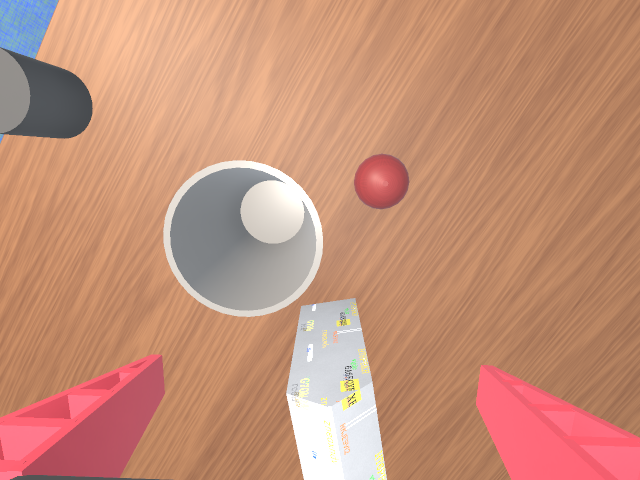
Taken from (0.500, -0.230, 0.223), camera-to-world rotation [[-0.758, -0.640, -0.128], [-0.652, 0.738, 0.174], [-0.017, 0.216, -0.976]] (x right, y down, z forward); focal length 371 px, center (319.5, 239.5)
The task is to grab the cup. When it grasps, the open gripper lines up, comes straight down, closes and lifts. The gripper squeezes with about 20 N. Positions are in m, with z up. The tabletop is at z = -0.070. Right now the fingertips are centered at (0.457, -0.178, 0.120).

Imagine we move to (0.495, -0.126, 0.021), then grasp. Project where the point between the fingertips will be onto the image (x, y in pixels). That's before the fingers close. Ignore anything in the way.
(214, 302)

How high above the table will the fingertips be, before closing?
0.091 m

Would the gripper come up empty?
Yes

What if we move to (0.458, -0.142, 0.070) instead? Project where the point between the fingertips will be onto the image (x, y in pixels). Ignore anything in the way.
(268, 367)

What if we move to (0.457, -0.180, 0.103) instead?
(324, 348)
